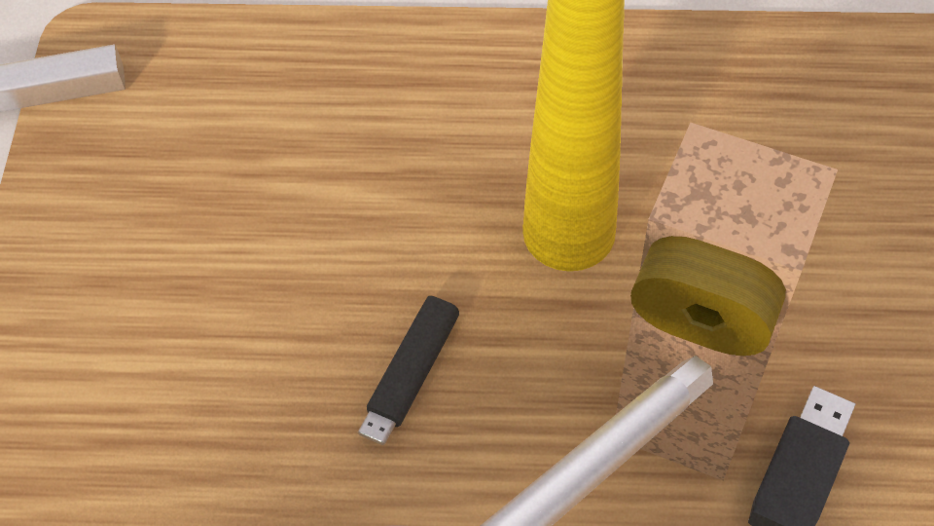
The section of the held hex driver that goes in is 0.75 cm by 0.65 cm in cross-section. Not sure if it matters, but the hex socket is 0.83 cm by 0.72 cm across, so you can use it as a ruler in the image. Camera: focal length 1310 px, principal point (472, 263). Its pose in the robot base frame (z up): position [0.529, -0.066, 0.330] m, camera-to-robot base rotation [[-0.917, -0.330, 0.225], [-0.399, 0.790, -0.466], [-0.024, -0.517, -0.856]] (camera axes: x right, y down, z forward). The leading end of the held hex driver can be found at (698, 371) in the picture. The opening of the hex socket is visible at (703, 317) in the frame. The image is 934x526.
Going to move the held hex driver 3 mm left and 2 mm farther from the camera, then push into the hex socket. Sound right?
Not yet. Swing the held hex driver's tail end 18° right and 26° farther from the camera, pivoting on its tip. Turn it 2° counterclockwise, as seen from its tail end. Then make that move, and push it straight in.
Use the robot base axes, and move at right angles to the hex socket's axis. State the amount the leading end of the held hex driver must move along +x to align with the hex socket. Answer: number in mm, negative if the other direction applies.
3
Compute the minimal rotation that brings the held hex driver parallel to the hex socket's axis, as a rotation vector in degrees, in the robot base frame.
[-26, 0, 17]
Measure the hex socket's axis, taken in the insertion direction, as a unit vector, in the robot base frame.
[0.00, -1.00, 0.00]
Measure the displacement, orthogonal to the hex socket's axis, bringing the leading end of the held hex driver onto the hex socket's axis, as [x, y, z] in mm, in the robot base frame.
[2.9, 0.0, -1.7]
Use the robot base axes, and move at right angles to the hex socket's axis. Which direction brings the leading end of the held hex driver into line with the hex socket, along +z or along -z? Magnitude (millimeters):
-z, 2 mm
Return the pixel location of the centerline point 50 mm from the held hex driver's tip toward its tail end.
(552, 495)
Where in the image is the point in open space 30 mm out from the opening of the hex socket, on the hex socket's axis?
(654, 444)
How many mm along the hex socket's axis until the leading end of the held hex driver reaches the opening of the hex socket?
13 mm
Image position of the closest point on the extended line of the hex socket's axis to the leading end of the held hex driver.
(683, 370)
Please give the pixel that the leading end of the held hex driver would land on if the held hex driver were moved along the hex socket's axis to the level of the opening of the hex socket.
(719, 318)
